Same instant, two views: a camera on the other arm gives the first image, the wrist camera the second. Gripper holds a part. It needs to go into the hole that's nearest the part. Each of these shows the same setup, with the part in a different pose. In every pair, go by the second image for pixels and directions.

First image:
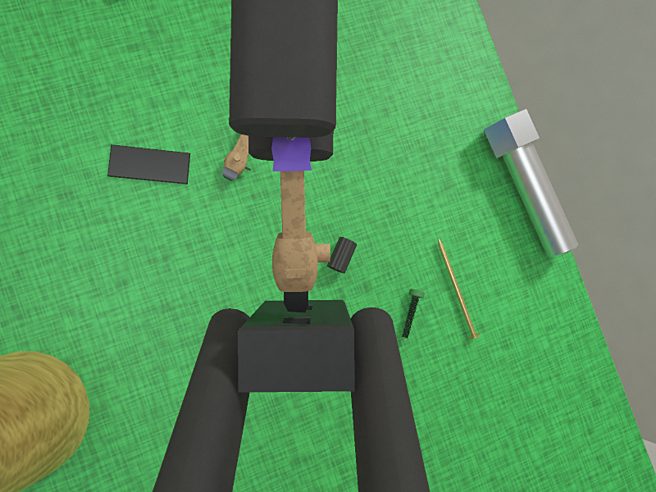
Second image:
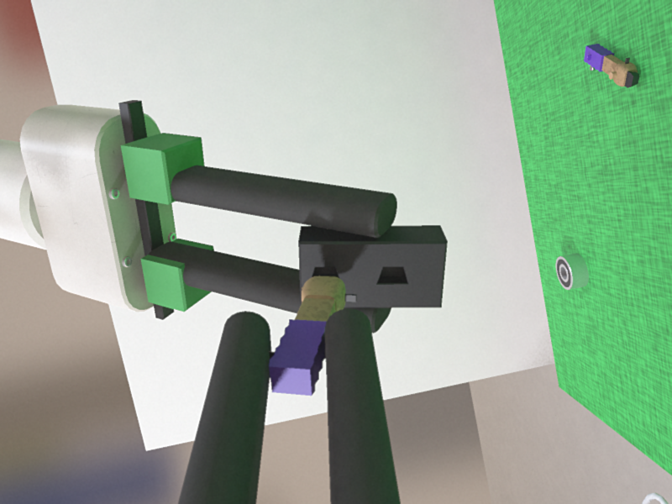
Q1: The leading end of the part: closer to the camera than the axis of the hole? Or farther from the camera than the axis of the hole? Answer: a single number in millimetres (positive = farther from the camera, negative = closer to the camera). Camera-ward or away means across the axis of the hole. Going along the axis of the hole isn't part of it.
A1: 0

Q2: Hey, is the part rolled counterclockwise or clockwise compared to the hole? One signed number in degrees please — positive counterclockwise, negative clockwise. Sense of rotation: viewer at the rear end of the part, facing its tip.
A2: +2

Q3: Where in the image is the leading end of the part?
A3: (330, 279)

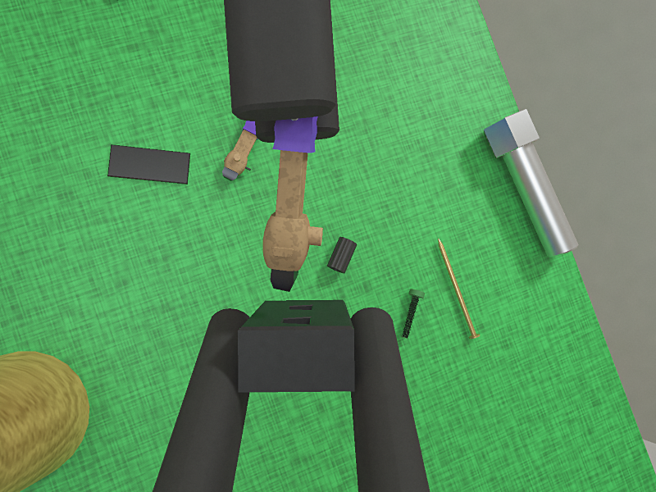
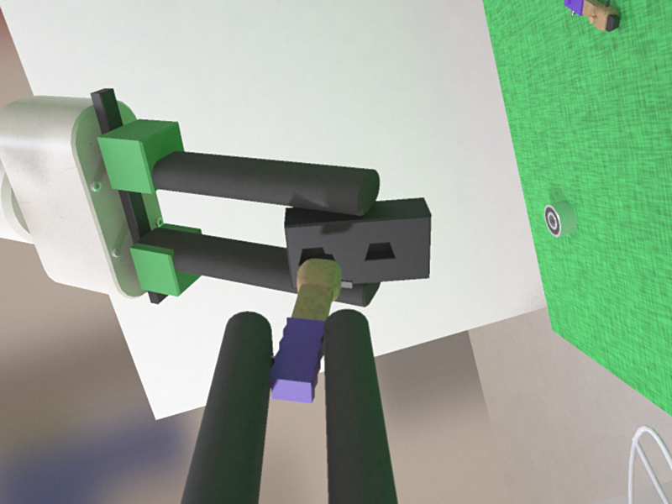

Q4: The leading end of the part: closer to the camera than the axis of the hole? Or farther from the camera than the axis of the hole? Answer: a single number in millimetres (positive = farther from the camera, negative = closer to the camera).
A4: -4

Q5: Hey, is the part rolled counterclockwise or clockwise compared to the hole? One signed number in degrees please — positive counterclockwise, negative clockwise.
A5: -4

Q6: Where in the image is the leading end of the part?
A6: (325, 258)
